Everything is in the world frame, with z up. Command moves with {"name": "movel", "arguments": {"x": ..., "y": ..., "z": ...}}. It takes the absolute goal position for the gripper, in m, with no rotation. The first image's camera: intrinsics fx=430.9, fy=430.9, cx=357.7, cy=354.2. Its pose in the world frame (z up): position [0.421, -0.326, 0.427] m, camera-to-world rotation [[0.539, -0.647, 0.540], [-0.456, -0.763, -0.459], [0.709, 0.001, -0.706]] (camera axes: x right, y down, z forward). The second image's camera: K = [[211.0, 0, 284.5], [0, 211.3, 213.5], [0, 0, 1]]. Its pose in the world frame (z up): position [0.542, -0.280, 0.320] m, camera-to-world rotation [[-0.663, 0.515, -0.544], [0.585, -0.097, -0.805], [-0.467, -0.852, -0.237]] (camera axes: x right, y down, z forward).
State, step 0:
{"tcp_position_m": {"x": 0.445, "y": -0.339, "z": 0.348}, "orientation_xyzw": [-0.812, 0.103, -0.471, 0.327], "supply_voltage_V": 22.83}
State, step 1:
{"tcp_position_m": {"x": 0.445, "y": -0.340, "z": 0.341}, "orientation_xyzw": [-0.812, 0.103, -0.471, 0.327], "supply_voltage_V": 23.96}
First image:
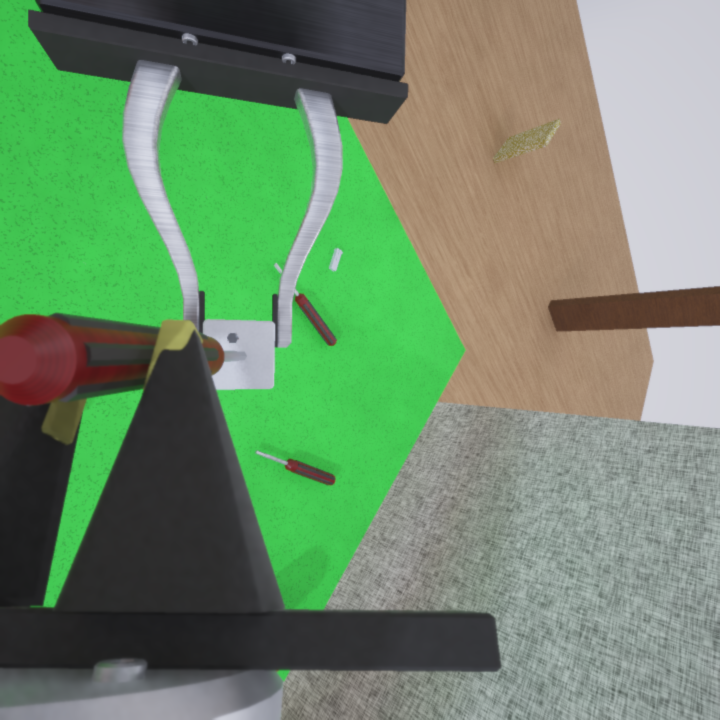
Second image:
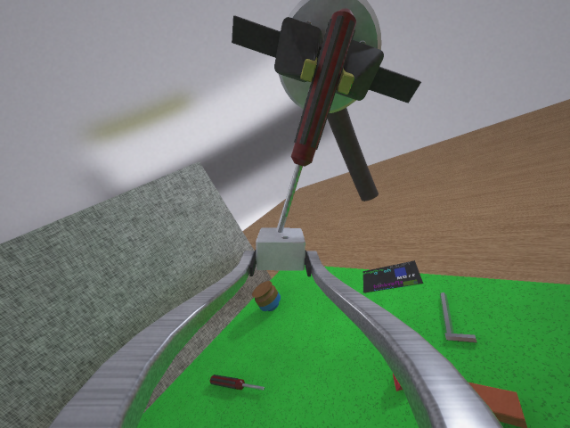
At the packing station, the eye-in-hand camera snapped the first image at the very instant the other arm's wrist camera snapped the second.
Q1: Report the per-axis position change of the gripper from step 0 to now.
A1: {"x": 0.000, "y": -0.001, "z": -0.007}
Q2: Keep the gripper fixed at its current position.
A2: {"name": "movel", "arguments": {"x": 0.445, "y": -0.340, "z": 0.341}}
